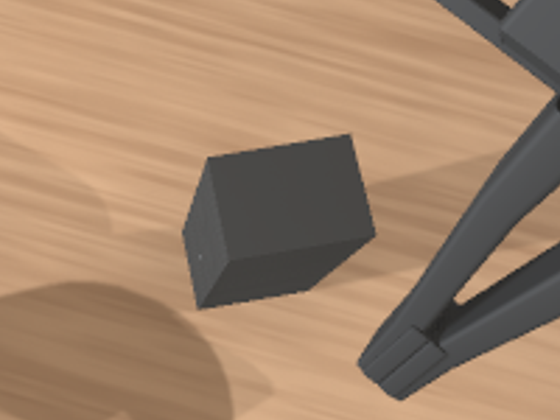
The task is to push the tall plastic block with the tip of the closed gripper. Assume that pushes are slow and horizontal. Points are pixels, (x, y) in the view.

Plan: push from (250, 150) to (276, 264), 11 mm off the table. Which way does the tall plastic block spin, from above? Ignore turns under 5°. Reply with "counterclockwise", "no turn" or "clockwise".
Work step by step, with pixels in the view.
In the view, it goes mostly down.
The center of mass is at (264, 233). Projected to the push's height, it's at (248, 255).
The push's line passes right of the center of mass.
Pushing down, right of the center of mass, turns it clockwise.
Answer: clockwise
